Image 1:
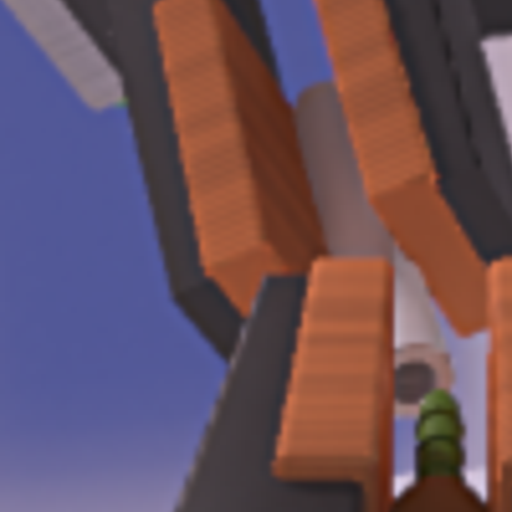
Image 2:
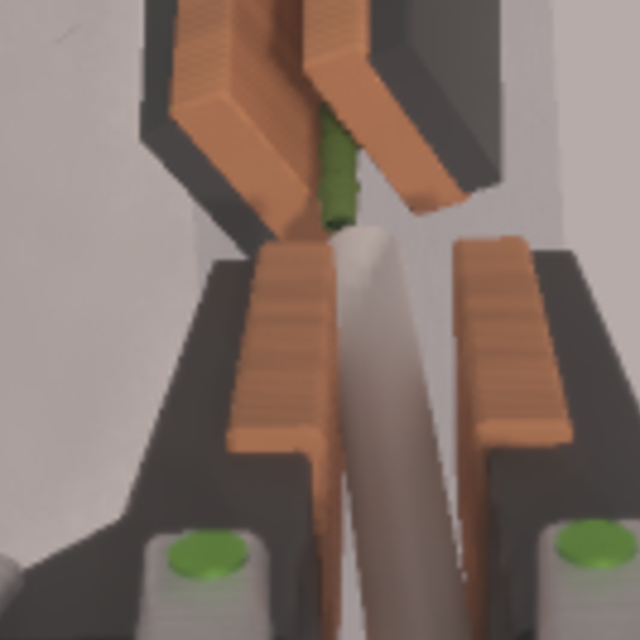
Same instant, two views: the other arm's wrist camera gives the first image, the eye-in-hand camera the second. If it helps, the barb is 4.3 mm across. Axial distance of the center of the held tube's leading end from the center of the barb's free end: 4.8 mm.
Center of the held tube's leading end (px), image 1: (412, 382)
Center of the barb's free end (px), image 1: (440, 407)
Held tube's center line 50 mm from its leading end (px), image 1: (331, 126)
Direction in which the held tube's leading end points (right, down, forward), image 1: [0.20, 0.51, -0.84]
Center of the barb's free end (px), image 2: (338, 224)
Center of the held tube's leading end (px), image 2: (361, 256)
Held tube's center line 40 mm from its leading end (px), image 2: (410, 580)
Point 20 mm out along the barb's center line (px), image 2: (338, 401)
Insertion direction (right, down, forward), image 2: [-0.01, -0.78, 0.62]
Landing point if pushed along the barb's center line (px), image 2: (360, 216)
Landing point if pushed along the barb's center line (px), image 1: (411, 405)
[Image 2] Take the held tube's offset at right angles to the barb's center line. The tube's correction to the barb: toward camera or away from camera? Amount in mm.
Away from camera, 1.3 mm.
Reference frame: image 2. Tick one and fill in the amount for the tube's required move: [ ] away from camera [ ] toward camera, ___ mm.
Away from camera, 1.3 mm
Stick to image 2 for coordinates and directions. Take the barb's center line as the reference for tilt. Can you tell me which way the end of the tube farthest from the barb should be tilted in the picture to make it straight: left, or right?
Left
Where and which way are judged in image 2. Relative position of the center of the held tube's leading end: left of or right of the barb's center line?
Right
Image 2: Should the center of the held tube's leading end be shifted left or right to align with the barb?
Left
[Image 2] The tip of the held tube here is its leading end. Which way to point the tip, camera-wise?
Toward the camera.
